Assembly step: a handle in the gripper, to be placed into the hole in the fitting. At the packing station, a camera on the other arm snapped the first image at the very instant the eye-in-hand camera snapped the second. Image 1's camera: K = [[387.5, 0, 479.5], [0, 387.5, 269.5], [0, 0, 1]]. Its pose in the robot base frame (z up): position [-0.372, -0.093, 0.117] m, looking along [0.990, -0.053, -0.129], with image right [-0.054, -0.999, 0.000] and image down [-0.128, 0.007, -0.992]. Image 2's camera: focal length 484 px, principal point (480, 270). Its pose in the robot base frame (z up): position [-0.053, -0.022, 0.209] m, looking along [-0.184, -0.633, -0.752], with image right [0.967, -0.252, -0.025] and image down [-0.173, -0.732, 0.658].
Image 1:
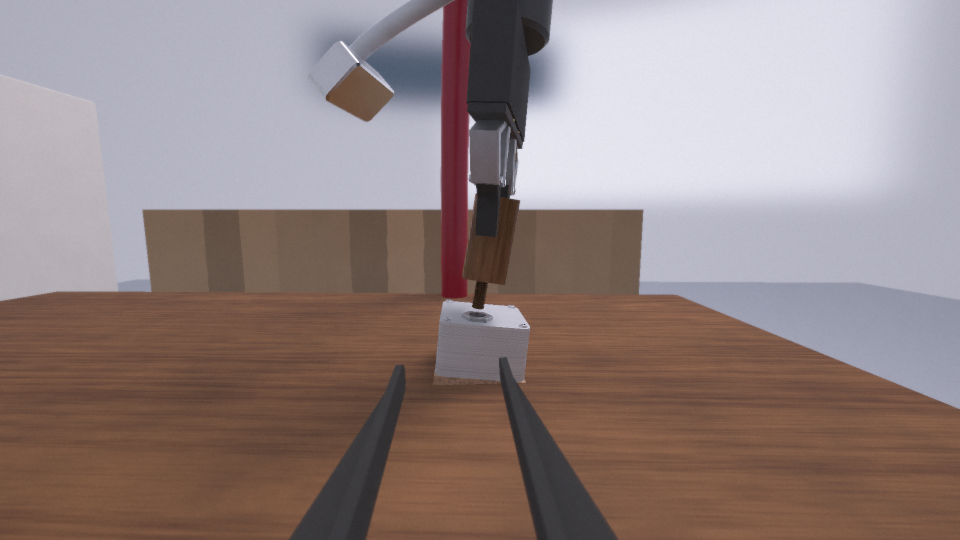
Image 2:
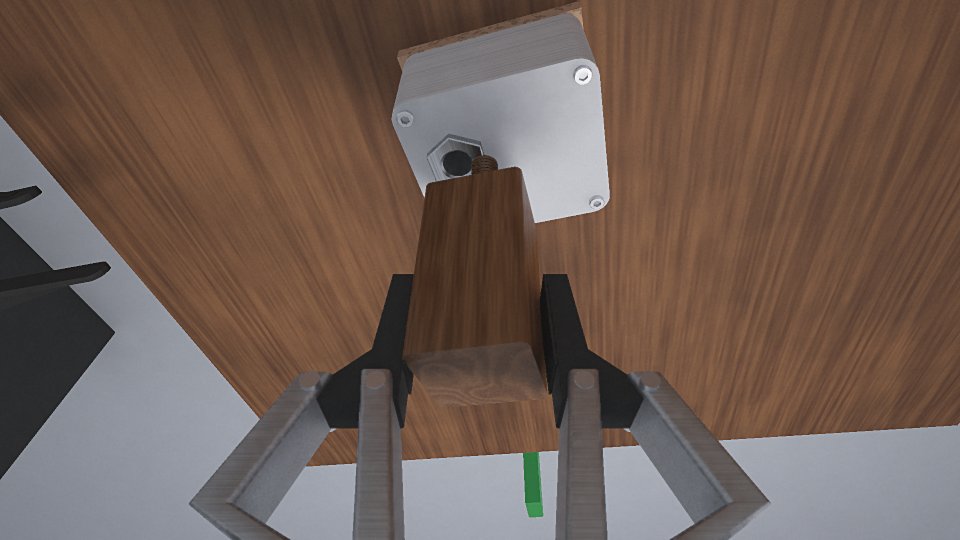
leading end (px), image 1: (477, 307)
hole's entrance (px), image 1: (477, 314)
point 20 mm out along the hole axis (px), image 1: (480, 288)
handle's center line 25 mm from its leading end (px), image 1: (483, 276)
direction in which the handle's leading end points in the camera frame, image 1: [-0.17, 0.97, 0.16]
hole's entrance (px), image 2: (457, 165)
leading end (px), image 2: (484, 165)
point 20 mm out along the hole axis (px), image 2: (455, 198)
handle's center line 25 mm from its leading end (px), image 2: (483, 212)
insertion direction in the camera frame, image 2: [0.00, -0.73, 0.69]
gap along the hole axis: 3.0 mm
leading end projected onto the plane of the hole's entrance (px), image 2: (484, 160)
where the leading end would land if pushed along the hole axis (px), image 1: (477, 311)

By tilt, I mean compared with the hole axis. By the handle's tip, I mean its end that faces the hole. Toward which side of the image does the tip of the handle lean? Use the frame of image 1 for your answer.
Left

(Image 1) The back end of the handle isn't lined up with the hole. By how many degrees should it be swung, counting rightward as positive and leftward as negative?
-3.9°

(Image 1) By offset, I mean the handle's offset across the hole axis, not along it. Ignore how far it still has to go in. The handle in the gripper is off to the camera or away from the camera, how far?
Away from the camera, 10.4 mm.

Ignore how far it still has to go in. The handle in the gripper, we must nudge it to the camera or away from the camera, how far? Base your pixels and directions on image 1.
To the camera, 10.4 mm.

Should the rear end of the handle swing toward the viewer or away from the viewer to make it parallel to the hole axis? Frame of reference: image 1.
away

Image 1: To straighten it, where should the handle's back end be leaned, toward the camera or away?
It should be leaned away from the camera.

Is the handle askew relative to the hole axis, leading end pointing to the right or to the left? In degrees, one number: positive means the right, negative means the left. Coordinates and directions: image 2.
1.2
